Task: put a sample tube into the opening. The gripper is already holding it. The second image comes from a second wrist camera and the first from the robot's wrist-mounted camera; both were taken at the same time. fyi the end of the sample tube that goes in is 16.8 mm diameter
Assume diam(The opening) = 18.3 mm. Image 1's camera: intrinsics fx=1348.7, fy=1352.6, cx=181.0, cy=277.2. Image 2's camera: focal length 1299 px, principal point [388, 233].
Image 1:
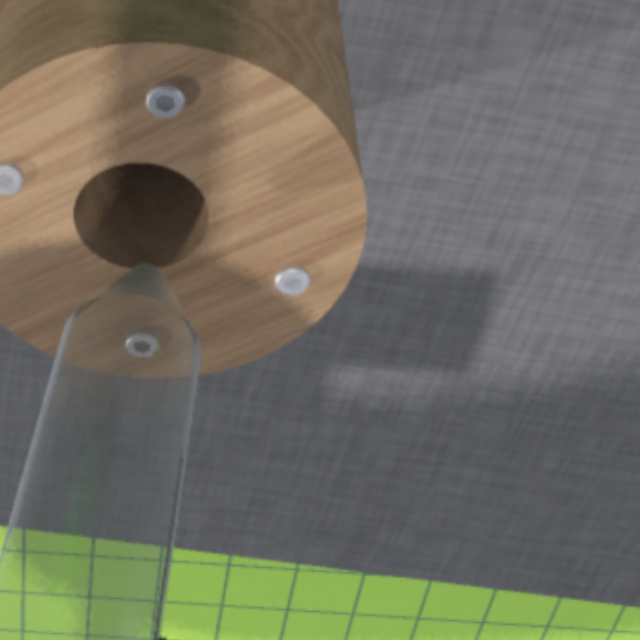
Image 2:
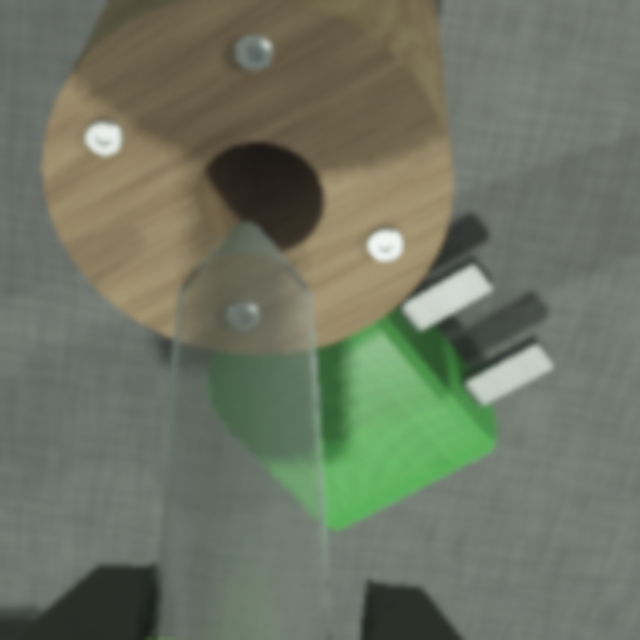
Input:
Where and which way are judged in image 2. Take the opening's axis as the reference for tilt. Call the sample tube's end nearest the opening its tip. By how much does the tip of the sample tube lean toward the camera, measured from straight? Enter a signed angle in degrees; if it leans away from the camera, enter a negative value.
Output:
4°
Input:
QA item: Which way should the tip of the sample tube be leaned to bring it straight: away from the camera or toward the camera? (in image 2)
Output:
The tip should be leaned 4° away from the camera.
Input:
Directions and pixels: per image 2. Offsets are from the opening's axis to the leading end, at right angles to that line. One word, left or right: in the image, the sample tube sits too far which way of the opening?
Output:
left
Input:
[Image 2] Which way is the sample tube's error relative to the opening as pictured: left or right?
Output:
Left
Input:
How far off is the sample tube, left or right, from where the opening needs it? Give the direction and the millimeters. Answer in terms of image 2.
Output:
1.2 mm left
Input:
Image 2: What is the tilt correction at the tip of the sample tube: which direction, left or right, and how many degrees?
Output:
Right, 6°
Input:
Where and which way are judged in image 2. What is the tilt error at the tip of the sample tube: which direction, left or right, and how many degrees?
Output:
Left, 6°
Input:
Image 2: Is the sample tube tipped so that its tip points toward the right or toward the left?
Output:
Its tip points toward the left.
